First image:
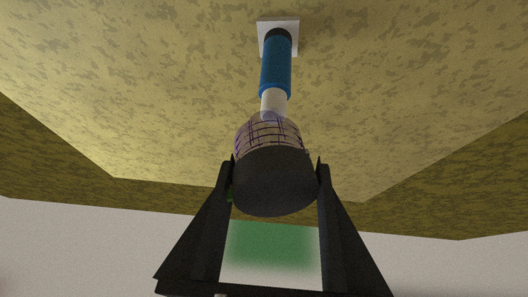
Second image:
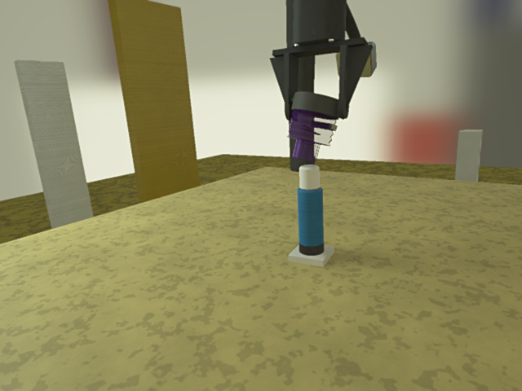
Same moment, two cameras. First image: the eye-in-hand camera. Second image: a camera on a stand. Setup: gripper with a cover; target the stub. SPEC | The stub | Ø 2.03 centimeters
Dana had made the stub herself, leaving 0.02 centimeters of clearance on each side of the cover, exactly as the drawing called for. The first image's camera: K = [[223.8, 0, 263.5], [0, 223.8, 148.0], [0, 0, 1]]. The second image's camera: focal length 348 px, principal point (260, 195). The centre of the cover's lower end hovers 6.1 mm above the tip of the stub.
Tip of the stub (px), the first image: (272, 118)
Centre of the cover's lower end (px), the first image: (264, 123)
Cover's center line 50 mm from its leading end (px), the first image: (273, 178)
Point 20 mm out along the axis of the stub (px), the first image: (271, 140)
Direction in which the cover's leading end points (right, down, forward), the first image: [-0.10, -0.72, 0.68]
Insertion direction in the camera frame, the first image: [0.07, -0.87, 0.49]
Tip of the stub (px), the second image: (309, 166)
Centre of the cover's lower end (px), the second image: (304, 159)
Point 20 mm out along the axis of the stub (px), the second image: (308, 146)
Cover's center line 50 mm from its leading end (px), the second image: (315, 110)
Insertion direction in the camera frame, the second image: [0.06, 0.97, 0.25]
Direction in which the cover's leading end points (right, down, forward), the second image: [-0.21, 0.97, 0.13]
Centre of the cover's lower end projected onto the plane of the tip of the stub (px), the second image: (304, 165)
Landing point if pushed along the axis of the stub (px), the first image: (265, 116)
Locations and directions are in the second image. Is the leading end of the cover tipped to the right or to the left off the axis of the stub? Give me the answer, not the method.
Left
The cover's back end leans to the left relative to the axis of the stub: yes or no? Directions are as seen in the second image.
No
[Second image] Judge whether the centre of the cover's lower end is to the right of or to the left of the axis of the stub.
Left
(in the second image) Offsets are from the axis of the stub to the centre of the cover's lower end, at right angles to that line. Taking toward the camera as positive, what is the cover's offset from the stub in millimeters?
-3.5 mm
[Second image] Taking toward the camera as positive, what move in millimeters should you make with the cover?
3.5 mm
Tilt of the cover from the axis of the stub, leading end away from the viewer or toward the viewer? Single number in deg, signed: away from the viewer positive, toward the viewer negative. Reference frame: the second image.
-8.7
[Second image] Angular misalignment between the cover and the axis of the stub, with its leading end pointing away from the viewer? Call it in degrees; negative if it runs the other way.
-8.7
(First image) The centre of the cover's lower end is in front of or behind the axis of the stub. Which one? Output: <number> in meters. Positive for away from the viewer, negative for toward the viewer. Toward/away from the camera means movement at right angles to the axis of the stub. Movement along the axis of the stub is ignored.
-0.0010
